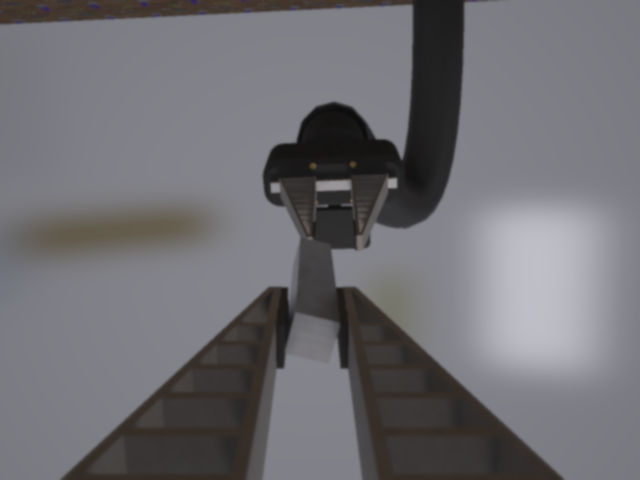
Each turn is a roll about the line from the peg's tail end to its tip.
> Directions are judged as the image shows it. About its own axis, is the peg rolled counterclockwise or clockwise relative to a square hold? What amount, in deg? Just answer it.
14° clockwise
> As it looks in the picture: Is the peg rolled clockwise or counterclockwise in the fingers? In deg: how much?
14° clockwise
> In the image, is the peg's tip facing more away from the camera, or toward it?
Away
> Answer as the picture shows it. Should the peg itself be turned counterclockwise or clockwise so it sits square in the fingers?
Counterclockwise
